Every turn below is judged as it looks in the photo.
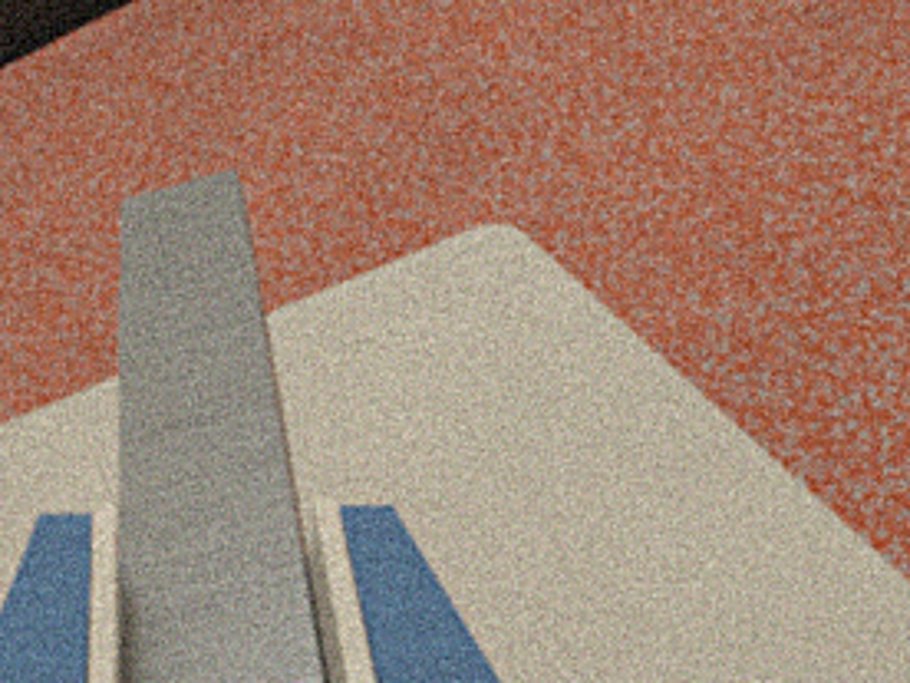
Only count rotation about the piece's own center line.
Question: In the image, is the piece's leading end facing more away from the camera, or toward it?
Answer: away
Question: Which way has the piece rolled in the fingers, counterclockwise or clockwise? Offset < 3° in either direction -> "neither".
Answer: counterclockwise
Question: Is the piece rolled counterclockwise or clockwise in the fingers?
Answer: counterclockwise
